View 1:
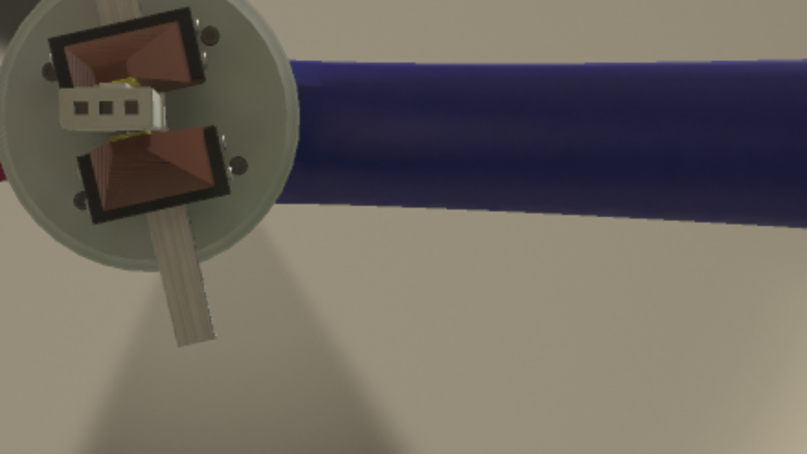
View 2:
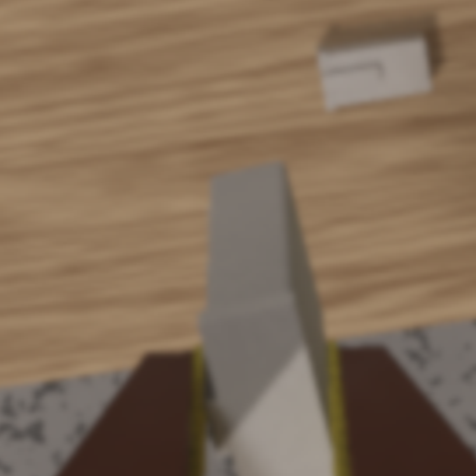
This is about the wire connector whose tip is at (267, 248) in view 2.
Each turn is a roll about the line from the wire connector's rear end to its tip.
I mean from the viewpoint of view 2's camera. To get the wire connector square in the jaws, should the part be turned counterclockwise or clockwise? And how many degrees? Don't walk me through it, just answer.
clockwise, 12°
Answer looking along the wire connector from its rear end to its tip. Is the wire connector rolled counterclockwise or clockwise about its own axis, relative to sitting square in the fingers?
counterclockwise
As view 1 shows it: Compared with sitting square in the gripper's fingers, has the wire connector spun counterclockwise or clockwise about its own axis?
clockwise
